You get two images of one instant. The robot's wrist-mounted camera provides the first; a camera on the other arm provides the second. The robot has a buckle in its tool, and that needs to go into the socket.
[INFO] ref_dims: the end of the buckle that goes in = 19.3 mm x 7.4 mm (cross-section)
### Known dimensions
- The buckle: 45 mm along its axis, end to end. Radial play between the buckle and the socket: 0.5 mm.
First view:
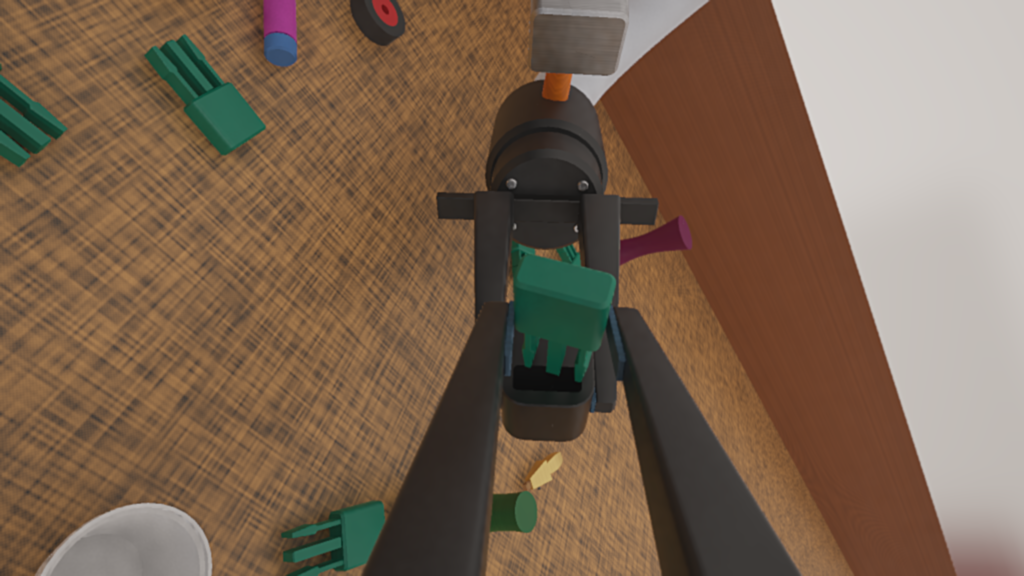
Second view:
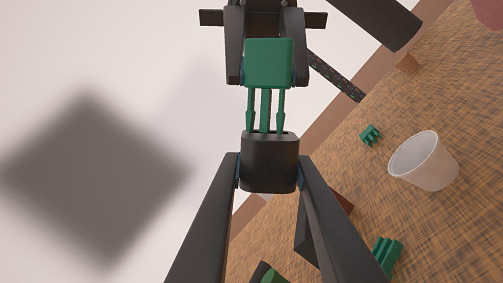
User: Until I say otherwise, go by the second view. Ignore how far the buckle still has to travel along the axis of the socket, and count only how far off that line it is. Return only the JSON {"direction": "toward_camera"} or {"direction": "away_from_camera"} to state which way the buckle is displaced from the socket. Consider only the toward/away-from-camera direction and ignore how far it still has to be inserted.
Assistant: {"direction": "toward_camera"}
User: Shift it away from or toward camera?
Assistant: Away
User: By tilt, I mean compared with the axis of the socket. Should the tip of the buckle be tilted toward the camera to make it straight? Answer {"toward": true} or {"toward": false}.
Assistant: {"toward": false}
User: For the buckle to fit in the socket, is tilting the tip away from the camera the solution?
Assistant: Yes
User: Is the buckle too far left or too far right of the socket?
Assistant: left
